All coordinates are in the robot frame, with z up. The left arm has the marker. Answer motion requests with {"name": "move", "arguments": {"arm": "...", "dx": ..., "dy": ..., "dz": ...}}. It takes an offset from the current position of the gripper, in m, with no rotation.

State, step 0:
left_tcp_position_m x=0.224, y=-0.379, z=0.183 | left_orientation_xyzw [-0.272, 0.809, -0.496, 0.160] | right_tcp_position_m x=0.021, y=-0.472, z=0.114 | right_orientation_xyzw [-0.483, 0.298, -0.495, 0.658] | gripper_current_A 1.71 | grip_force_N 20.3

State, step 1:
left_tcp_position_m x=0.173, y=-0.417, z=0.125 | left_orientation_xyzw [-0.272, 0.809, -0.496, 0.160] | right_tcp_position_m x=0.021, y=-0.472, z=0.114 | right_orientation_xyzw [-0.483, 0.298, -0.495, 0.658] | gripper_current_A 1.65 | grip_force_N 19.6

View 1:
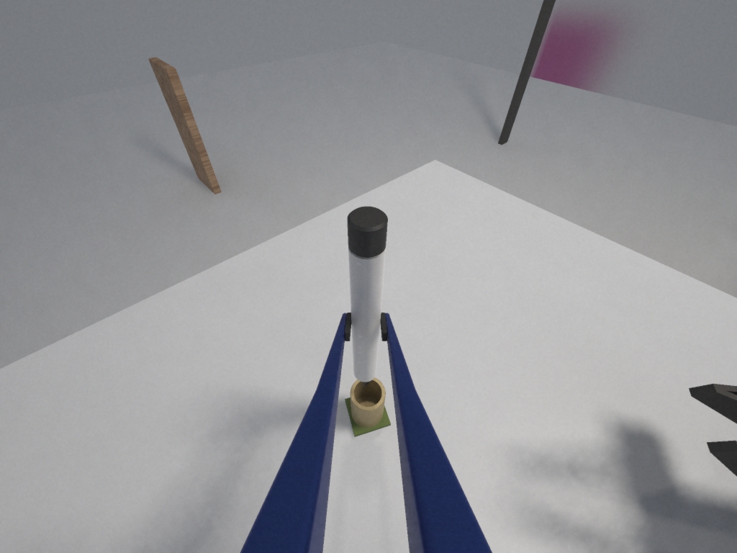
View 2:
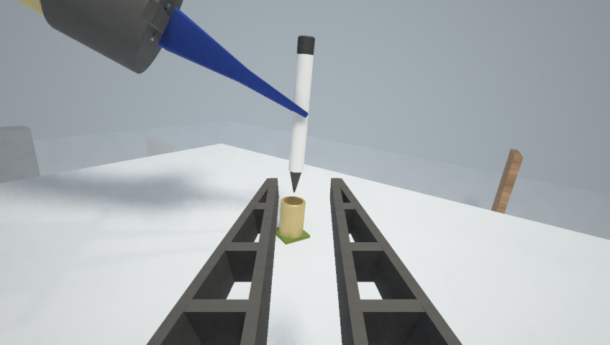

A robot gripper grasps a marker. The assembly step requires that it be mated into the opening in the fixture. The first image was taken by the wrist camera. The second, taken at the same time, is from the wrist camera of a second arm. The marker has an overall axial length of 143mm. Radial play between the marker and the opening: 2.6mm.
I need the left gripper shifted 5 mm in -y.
{"name": "move", "arguments": {"arm": "left", "dx": 0.000, "dy": -0.005, "dz": 0.000}}
